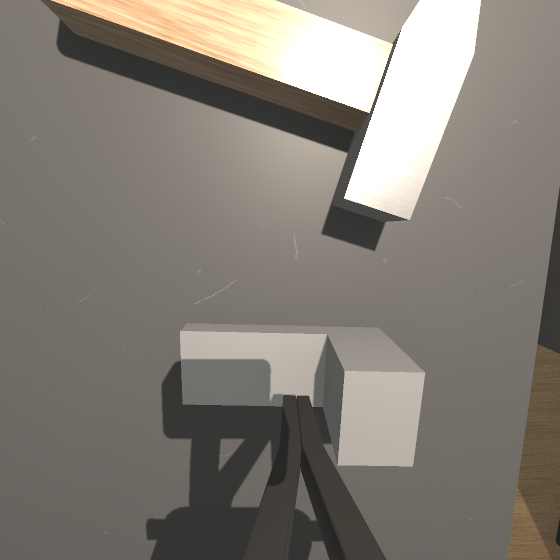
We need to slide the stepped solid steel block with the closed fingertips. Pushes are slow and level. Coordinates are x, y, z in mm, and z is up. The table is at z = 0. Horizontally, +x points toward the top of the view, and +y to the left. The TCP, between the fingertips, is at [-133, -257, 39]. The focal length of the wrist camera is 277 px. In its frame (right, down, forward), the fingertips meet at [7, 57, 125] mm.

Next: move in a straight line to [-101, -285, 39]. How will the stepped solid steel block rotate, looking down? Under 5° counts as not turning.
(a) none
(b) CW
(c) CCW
b

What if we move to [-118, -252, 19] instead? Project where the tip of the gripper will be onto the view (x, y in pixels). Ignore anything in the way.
[284, 356]

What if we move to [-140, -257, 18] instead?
[293, 394]

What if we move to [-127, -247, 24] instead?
[273, 378]

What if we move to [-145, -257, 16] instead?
[292, 402]

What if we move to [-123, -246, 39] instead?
[271, 387]
